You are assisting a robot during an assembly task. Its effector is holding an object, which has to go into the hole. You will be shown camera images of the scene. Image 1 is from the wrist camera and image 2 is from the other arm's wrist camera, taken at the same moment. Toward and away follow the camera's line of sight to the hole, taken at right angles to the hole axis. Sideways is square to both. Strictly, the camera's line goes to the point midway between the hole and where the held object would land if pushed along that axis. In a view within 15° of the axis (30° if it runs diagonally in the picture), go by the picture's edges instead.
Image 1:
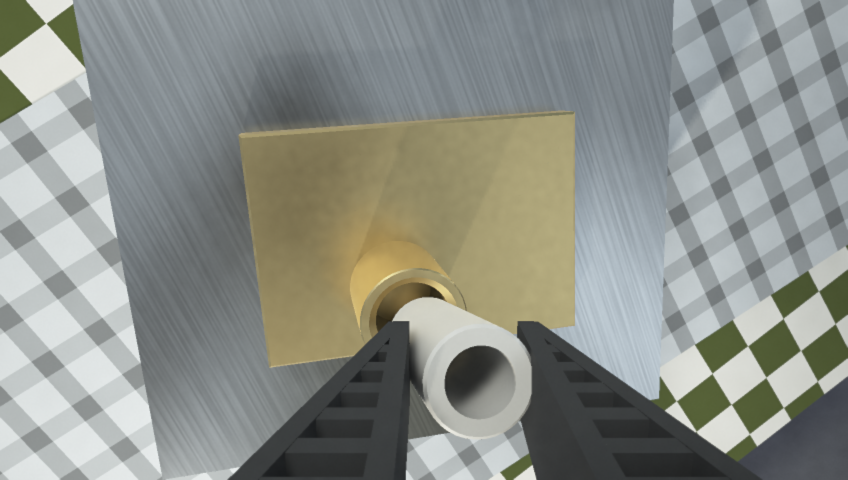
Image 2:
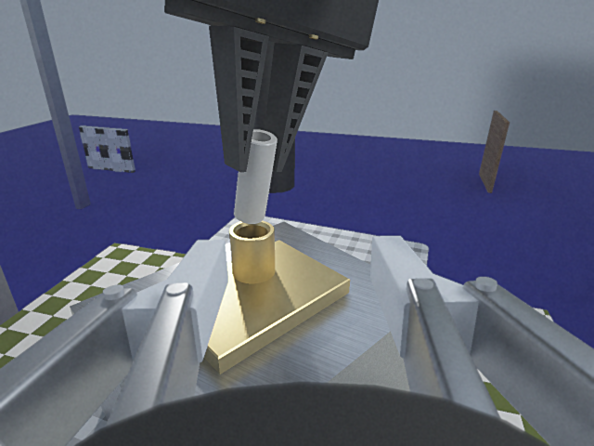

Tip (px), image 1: (427, 335)
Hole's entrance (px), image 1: (414, 321)
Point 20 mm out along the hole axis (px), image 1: (429, 350)
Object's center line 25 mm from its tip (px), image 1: (447, 352)
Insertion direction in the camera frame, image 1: [-0.20, -0.23, 0.95]
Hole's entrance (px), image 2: (251, 229)
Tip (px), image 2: (249, 214)
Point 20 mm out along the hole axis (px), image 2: (250, 201)
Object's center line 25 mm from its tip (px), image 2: (254, 180)
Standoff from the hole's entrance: 11.0 mm
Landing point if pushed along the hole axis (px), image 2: (250, 230)
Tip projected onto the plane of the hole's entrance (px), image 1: (419, 320)
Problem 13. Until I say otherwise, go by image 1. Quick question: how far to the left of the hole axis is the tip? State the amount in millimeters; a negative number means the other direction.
-1.2
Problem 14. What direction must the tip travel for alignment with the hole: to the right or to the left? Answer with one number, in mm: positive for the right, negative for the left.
-1.2
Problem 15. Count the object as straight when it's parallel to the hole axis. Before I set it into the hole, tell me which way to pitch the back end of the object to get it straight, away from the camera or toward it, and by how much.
Away from the camera by 13°
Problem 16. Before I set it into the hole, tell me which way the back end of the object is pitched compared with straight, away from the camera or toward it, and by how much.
Toward the camera by 13°
